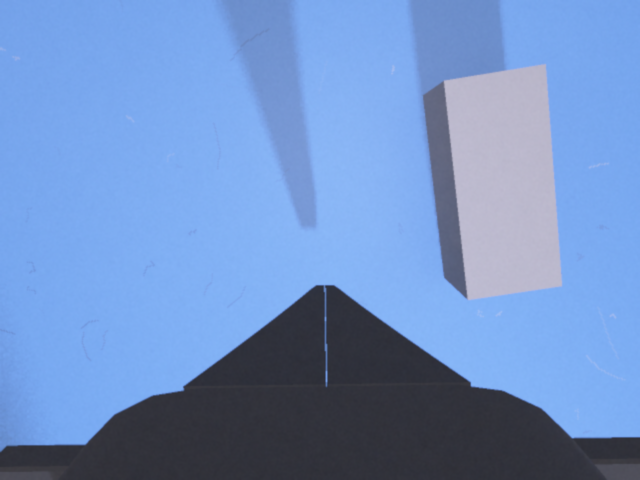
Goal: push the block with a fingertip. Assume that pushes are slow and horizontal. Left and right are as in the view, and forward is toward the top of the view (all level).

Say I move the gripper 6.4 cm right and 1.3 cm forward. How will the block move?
It slides, and turns counterclockwise by about 30° (seen from above).

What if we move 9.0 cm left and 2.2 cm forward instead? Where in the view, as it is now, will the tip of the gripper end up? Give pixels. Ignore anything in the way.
[67, 238]

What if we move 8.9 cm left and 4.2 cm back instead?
[86, 407]

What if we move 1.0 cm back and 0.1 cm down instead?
[325, 324]

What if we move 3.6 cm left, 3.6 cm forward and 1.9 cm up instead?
[205, 203]
